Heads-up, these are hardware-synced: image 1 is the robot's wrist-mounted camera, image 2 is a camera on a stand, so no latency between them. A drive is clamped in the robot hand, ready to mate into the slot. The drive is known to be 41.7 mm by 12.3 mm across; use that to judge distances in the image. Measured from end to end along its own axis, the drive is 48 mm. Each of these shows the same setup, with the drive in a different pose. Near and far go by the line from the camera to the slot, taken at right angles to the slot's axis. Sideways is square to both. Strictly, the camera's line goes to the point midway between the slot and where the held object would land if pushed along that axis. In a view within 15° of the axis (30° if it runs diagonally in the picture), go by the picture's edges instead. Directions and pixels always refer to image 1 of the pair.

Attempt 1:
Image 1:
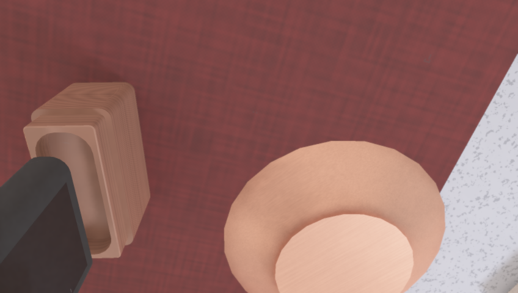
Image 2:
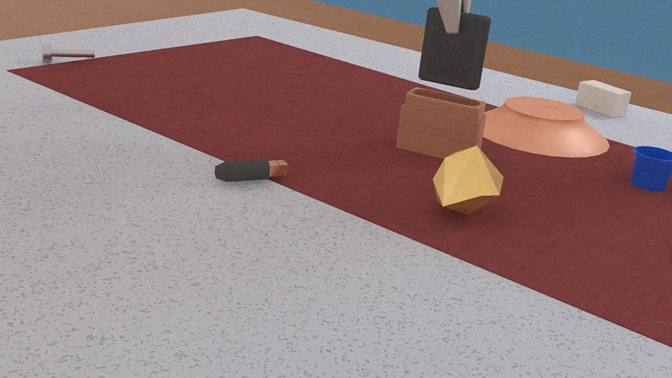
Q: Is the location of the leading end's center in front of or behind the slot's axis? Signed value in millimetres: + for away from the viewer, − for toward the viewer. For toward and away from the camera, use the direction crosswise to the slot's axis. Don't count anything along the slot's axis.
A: 0.0
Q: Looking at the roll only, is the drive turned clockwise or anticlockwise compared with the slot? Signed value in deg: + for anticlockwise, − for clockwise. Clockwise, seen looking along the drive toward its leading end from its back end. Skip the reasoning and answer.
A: 0
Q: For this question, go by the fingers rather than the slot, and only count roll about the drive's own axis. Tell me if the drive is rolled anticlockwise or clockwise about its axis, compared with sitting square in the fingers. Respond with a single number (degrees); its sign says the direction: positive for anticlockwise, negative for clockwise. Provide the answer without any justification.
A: 0
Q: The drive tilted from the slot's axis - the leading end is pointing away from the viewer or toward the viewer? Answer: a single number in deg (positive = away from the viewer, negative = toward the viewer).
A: 0
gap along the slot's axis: 9.5 mm

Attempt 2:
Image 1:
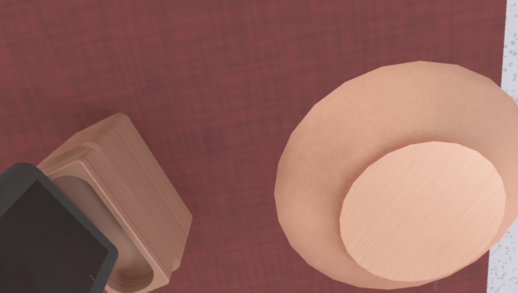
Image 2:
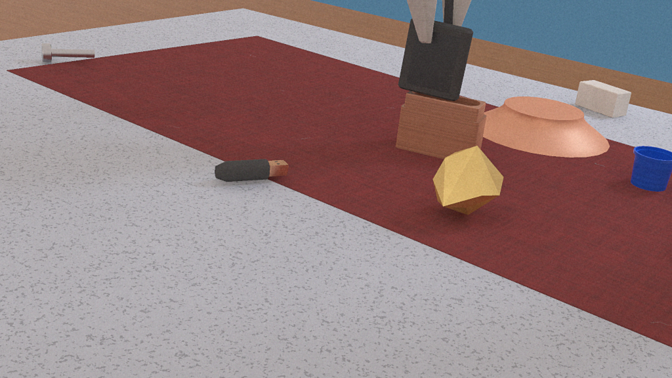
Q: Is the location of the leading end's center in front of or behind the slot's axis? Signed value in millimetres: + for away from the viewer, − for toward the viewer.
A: -2.1
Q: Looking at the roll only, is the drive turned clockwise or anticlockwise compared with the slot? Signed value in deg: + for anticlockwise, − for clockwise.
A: 5
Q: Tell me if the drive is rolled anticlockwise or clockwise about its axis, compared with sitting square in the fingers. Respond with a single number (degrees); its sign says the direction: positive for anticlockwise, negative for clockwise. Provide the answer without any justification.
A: 30
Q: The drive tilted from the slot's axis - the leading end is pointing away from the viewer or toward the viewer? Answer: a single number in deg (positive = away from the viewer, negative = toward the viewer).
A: -1
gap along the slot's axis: 1.2 mm

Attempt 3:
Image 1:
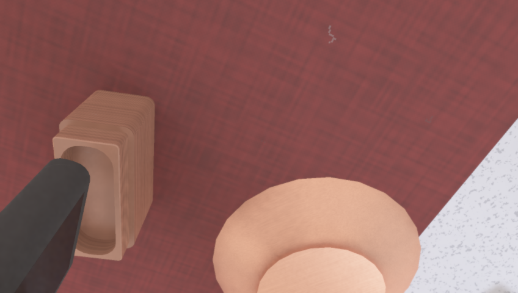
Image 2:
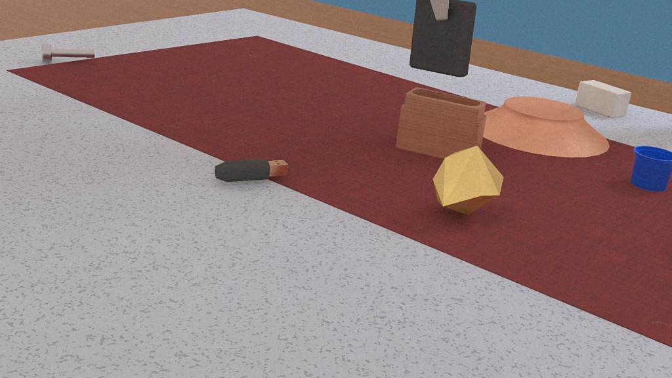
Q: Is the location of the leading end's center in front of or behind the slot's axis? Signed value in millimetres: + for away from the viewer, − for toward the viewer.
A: -6.3
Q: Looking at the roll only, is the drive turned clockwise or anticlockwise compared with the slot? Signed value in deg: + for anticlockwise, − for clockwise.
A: -12
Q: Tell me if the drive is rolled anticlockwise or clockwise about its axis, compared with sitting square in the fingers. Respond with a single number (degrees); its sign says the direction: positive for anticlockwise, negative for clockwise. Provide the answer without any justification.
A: -21
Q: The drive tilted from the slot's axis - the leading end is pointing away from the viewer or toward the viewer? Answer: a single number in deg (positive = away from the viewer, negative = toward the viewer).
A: 3
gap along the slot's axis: 16.6 mm

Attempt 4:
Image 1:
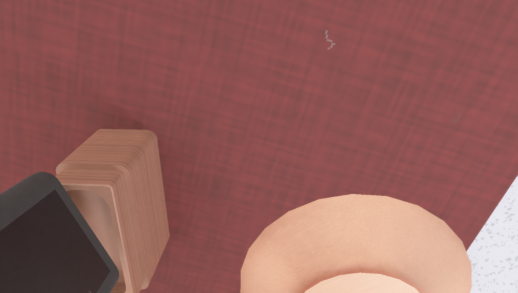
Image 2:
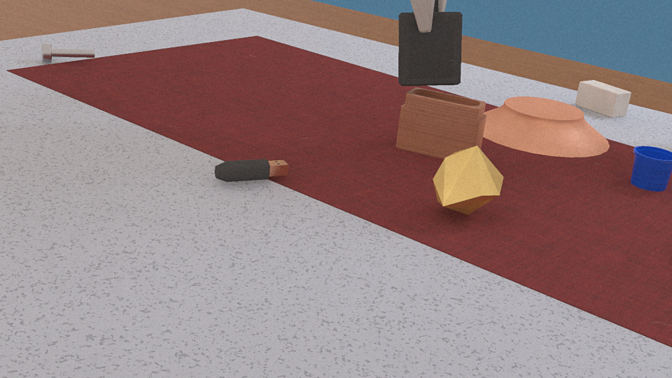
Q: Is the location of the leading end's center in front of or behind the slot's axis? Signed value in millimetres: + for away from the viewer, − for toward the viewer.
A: -9.7
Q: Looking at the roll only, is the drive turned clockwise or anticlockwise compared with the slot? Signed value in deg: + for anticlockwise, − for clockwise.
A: 26
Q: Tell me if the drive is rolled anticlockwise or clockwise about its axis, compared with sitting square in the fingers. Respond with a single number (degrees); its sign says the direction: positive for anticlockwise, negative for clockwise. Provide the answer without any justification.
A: 25
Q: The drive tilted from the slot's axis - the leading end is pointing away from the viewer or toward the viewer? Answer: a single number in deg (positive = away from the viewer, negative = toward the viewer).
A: 8
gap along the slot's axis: 6.5 mm

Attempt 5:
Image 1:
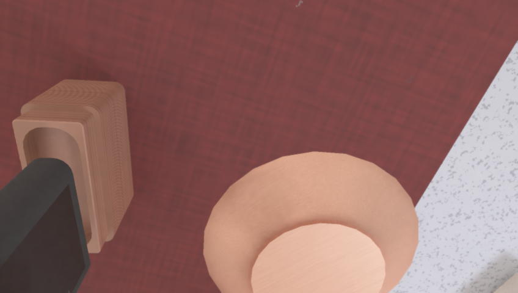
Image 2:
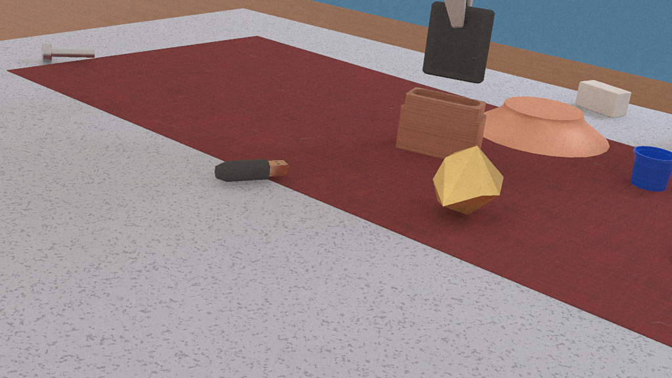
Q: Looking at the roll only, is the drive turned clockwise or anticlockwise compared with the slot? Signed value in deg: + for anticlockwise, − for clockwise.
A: 2
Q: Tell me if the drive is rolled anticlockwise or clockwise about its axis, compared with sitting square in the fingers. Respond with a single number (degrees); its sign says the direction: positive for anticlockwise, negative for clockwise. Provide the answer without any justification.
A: -2
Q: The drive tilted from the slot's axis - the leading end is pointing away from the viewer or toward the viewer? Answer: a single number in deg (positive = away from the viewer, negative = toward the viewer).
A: 0
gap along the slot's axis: 12.7 mm

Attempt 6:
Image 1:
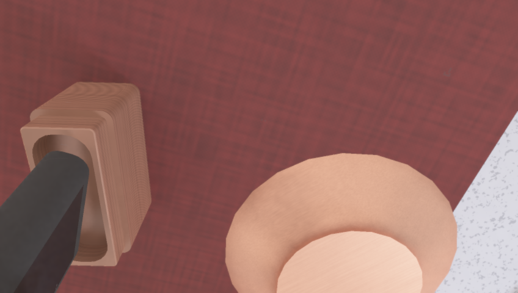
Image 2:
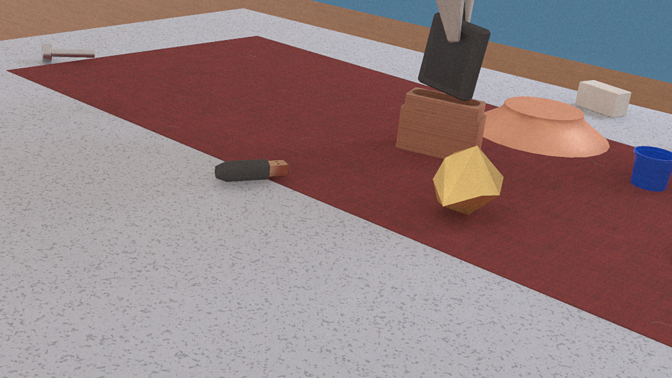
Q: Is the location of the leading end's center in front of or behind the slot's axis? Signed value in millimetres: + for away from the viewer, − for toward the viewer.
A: -1.6
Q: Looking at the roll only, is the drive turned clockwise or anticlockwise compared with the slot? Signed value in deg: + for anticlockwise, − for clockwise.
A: -18
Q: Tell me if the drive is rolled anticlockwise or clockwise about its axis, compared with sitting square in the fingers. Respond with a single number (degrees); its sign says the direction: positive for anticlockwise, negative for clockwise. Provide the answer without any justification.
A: -19
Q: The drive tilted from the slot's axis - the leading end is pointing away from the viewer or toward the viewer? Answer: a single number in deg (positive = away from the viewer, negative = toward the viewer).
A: -5
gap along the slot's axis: 4.5 mm
